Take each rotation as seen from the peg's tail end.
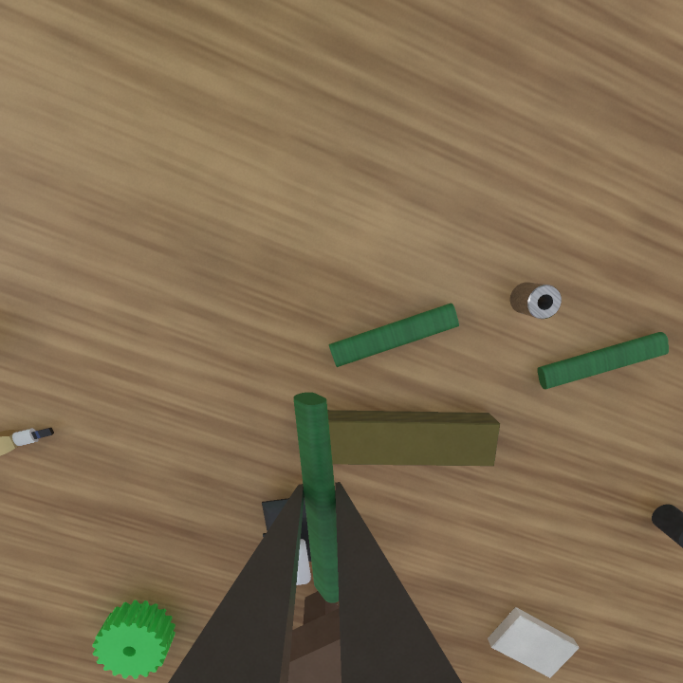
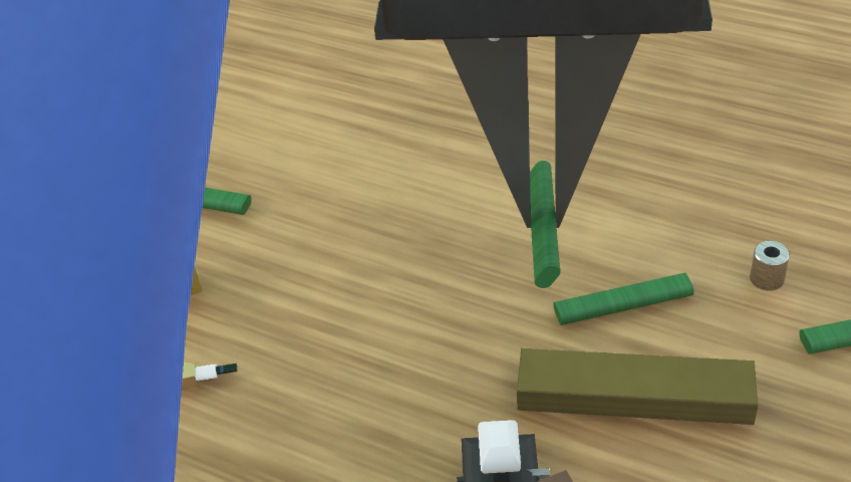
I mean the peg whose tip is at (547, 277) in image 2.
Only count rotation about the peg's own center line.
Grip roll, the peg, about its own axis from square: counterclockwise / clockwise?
counterclockwise
